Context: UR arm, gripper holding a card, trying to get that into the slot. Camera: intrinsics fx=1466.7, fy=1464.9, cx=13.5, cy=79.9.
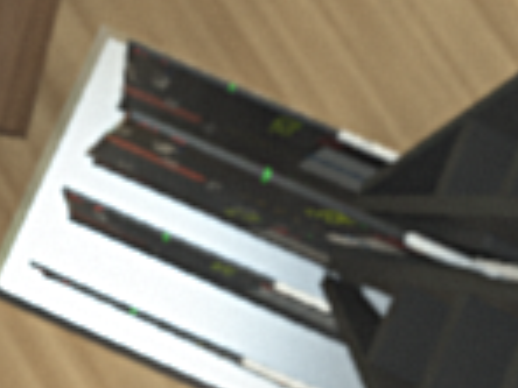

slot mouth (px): x=269, y=237
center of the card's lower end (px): x=259, y=231
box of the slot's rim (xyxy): [98, 157, 445, 319]
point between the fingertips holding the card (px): x=358, y=241
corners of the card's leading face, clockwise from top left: x=95, y=153, x=428, y=303, x=425, y=309, x=92, y=159
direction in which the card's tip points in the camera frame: [0.00, 0.09, 1.00]
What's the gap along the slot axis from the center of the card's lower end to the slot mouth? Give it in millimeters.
Hard to tell when looking along the axis: roughly 0 to 7 mm. A side view would settle it.
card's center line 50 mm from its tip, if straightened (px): x=309, y=207
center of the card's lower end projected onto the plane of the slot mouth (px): x=257, y=231
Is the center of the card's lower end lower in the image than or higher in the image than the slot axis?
higher
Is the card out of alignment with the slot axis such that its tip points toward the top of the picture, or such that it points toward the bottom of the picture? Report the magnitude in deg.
up, 4 degrees
